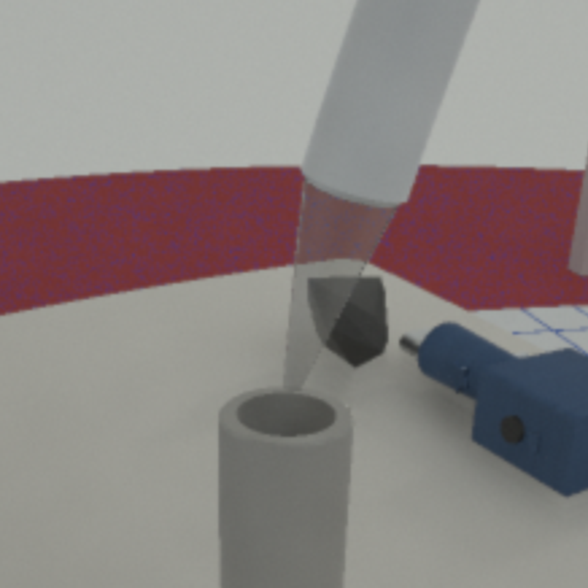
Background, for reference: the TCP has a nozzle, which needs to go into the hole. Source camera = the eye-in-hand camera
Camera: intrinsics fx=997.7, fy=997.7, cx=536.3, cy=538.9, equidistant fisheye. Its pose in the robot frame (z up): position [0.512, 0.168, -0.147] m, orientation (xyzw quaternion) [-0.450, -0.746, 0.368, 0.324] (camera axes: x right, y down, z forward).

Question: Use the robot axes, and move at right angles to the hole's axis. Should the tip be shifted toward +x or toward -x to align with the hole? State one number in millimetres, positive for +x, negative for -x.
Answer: 0

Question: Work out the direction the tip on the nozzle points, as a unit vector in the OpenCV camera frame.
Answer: [-0.36, 0.81, 0.46]

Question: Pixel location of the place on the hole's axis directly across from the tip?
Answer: [287, 386]

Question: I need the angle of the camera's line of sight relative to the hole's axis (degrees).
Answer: 64

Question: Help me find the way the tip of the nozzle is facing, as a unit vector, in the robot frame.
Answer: [0.11, -0.18, -0.98]

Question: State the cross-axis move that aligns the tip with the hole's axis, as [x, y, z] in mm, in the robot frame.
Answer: [0.1, -0.6, 0.0]

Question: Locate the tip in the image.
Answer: [291, 387]

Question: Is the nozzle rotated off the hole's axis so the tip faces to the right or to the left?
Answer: left

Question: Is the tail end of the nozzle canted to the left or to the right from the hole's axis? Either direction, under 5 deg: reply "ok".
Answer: right

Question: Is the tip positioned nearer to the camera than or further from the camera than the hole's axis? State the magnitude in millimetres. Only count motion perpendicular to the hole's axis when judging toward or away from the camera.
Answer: 0 mm

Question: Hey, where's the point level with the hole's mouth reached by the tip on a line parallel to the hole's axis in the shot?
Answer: [290, 414]

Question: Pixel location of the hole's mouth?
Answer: [286, 413]

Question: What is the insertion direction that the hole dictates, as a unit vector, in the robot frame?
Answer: [0.00, 0.00, -1.00]
